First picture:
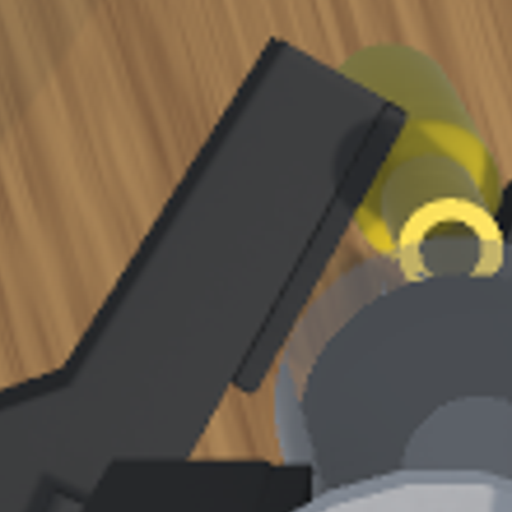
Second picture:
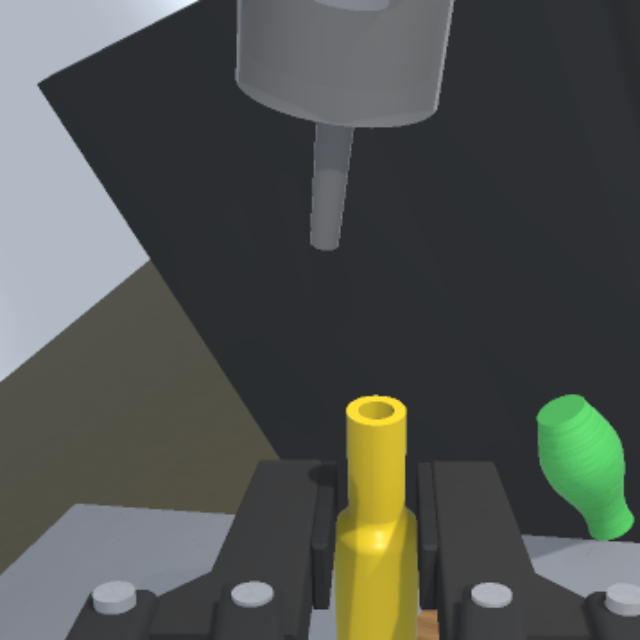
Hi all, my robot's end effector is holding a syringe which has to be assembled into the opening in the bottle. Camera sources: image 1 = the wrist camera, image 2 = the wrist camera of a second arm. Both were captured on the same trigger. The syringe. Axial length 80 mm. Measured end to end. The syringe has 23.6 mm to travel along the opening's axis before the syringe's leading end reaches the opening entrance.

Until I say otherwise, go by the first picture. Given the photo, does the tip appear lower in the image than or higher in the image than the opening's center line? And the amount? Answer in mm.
higher, 3.2 mm
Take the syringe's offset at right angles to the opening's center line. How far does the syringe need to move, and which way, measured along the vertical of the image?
3.2 mm toward the bottom
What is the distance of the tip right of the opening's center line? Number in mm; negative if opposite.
-5.5
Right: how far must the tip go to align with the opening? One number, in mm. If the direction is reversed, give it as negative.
5.5
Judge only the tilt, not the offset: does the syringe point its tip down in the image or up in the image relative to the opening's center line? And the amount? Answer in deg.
up, 8 degrees
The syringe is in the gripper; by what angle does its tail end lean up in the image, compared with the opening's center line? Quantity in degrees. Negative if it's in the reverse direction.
-8
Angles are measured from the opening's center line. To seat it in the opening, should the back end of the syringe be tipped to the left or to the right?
left
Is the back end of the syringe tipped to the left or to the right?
right
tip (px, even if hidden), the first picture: (406, 290)
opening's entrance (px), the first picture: (450, 249)
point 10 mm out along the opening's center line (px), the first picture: (464, 282)
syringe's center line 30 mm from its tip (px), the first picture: (482, 478)
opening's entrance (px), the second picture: (376, 410)
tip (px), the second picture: (324, 243)
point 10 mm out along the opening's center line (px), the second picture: (376, 343)
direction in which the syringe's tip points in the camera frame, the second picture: [-0.15, 0.74, 0.65]
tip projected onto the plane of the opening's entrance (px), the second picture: (329, 410)
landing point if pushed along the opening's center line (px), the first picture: (378, 213)
